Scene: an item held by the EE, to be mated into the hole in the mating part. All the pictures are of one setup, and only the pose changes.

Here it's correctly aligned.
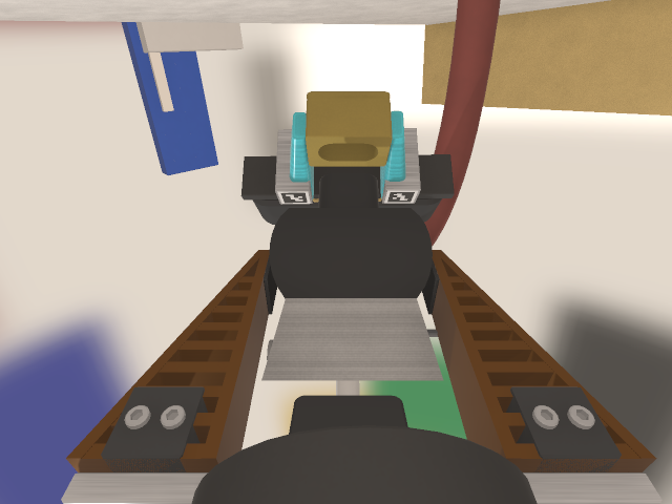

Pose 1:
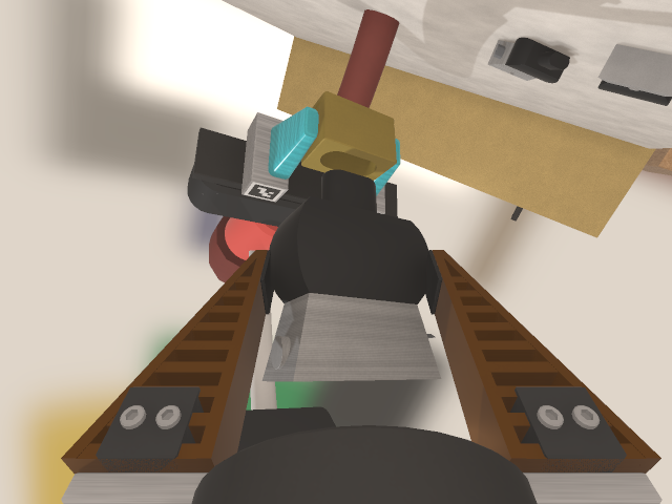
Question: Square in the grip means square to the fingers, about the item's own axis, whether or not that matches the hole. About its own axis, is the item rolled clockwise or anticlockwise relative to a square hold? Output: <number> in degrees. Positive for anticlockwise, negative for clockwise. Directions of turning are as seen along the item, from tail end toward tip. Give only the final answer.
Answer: -30

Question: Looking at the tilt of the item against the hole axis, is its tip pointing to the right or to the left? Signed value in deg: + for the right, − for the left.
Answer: 0
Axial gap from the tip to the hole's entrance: 7.7 mm

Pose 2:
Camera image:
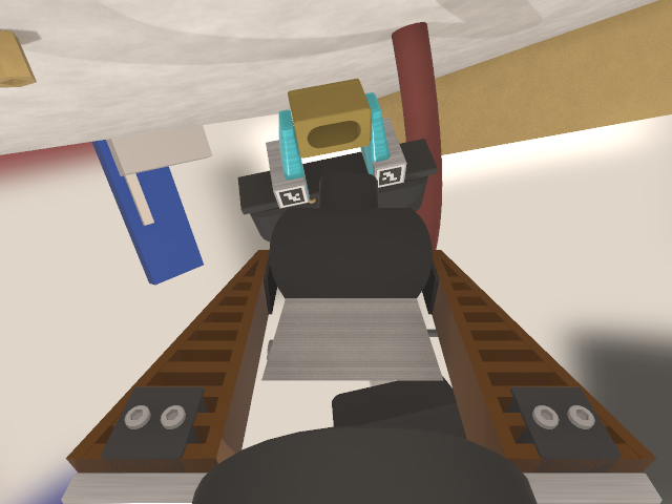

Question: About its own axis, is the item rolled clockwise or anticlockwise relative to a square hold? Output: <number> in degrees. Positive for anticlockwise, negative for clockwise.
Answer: 0

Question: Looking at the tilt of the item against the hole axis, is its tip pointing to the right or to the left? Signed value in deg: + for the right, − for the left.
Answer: 14
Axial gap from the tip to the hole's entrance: 32.2 mm

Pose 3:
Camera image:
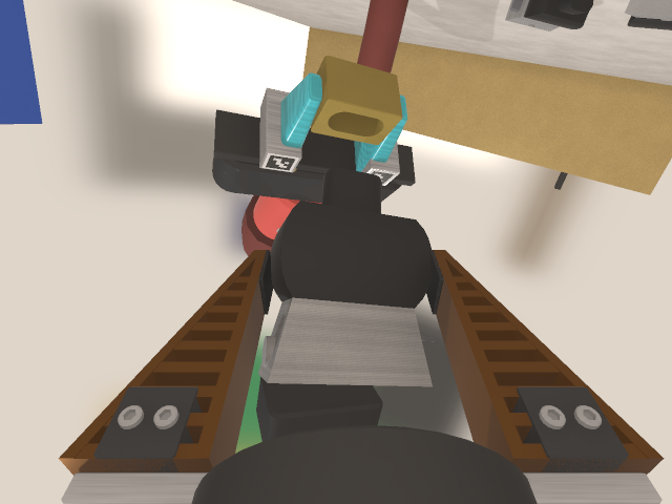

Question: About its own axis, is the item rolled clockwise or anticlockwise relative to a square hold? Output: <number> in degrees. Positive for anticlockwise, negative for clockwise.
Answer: -18

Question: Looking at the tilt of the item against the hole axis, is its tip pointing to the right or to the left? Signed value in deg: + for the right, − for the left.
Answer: 7
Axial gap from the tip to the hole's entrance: 27.6 mm

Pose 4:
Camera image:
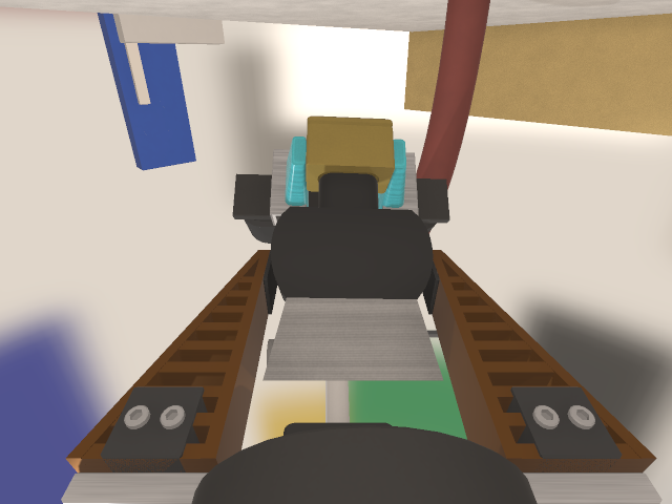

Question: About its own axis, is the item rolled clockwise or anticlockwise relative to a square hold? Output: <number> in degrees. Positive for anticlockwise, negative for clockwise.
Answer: -4

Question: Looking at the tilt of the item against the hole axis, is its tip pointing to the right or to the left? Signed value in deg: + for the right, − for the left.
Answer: 0
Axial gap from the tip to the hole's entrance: 0.2 mm

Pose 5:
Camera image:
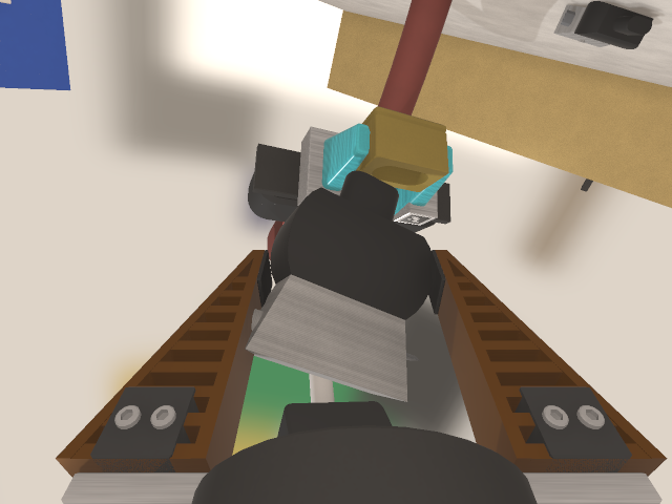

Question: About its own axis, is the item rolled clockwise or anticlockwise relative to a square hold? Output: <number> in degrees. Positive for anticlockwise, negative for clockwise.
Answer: -24

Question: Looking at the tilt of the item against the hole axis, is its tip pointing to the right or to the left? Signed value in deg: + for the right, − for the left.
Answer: 14
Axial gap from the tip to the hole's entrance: 5.8 mm

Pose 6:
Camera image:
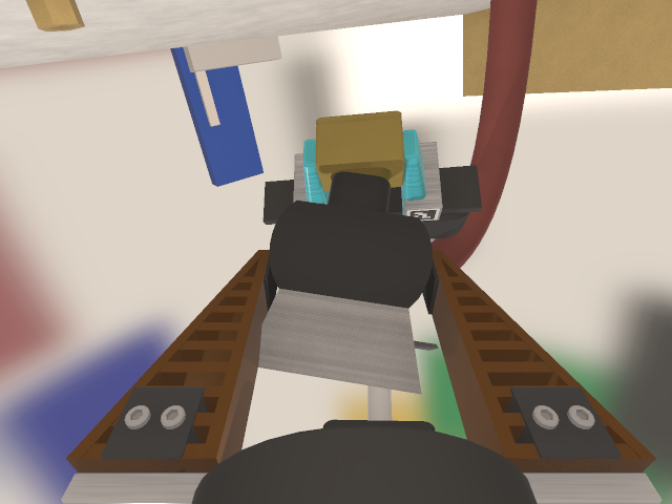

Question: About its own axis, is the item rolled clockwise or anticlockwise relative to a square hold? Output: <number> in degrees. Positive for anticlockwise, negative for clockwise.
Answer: 0

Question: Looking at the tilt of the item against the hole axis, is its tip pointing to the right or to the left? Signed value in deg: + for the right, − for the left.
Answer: 9
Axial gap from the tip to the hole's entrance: 2.0 mm
